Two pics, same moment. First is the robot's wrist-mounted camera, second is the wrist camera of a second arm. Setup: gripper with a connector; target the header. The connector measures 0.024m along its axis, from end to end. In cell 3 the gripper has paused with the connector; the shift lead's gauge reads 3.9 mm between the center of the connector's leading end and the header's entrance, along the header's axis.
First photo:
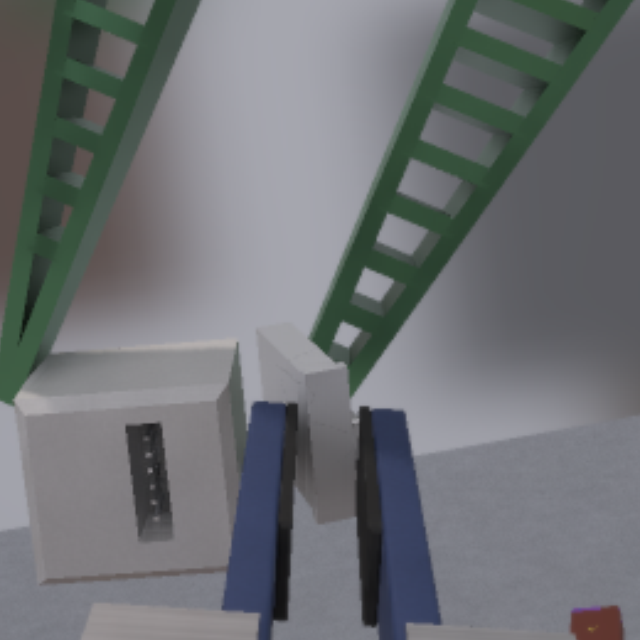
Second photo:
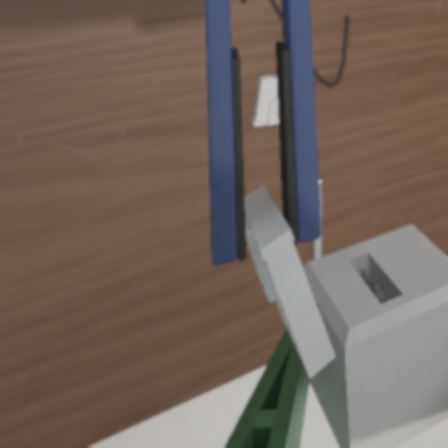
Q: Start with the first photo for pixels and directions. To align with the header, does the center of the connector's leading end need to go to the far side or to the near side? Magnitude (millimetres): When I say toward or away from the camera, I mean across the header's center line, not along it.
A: 20 mm to the far side
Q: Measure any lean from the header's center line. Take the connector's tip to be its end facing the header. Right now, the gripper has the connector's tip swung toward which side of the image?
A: Left
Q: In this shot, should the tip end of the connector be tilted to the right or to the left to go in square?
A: It should be tilted to the right.
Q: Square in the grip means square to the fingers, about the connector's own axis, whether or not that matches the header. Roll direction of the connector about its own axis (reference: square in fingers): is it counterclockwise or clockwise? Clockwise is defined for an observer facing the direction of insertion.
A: Counterclockwise
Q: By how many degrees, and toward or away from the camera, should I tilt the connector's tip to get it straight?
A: 5.6 degrees, toward the camera.
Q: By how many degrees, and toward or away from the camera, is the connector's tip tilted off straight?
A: 5.6 degrees, away from the camera.
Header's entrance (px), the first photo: x=150, y=483
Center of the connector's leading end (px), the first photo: x=278, y=385
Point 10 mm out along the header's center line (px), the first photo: x=140, y=513
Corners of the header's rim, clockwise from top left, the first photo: x=125, y=425, x=161, y=422, x=174, y=540, x=139, y=543
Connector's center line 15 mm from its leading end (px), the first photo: x=310, y=420
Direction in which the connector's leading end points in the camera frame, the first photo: [-0.27, -0.12, 0.96]
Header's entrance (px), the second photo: x=374, y=276
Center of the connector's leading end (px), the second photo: x=307, y=335
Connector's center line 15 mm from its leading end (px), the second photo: x=279, y=261
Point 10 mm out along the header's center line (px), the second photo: x=371, y=228
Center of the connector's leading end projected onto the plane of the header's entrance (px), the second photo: x=308, y=359
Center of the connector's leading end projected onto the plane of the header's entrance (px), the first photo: x=279, y=376
